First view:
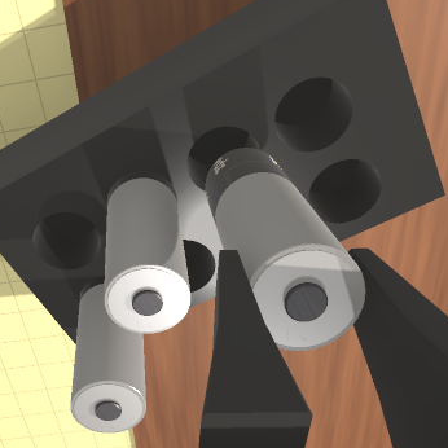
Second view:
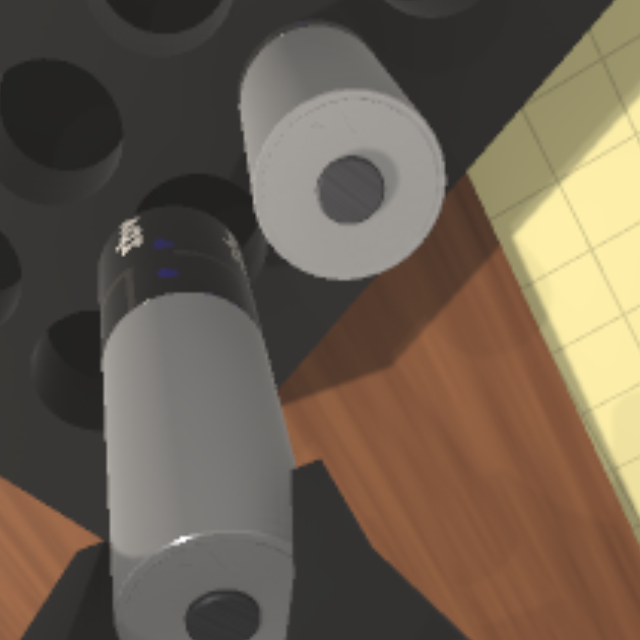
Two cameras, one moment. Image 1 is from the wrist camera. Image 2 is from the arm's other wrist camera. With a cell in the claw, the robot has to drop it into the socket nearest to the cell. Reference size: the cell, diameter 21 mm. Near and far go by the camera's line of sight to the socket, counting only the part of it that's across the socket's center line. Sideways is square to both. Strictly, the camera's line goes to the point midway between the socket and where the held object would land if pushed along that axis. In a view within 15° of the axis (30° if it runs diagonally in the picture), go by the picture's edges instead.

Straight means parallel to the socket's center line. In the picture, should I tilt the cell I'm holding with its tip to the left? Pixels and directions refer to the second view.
No
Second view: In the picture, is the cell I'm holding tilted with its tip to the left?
Yes
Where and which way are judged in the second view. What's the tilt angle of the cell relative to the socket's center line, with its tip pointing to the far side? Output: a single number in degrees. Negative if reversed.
-9
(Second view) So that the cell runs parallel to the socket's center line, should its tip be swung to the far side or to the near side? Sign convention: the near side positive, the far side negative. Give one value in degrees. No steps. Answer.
-9
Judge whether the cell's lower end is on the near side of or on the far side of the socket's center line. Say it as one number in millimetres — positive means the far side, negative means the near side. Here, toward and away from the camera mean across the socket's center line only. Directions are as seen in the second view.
0.5
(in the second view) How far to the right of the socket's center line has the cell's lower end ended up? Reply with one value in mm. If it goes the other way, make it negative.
-3.9
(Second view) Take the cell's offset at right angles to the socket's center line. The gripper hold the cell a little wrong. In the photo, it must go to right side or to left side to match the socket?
Right side
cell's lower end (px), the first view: [243, 185]
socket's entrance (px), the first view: [224, 161]
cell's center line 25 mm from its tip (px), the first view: [259, 215]
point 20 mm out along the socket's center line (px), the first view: [234, 193]
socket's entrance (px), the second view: [198, 242]
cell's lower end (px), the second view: [171, 271]
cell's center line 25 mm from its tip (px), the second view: [185, 364]
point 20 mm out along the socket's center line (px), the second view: [198, 287]
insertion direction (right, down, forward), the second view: [-0.01, -0.47, 0.88]
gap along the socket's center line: 12.7 mm
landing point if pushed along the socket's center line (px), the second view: [172, 244]
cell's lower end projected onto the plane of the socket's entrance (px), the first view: [236, 165]
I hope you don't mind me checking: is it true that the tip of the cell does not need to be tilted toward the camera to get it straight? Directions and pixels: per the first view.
No
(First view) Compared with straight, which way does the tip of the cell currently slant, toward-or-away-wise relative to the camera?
Away from the camera
